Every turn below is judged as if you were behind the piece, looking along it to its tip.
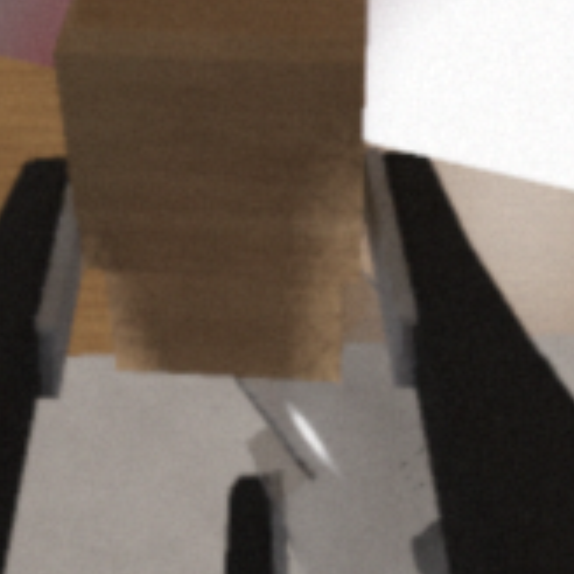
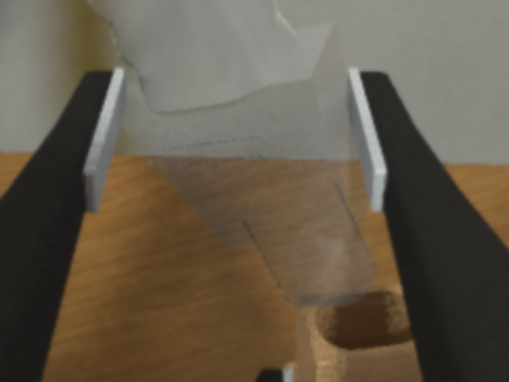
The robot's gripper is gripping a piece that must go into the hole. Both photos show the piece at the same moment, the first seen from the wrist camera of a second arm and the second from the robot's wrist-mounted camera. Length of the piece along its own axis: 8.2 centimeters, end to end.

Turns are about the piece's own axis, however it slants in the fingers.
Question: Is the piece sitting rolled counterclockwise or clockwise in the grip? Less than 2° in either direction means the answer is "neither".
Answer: Clockwise

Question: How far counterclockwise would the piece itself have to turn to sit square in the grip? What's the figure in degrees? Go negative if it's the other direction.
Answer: +21.8

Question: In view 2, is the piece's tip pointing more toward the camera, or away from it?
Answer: Away
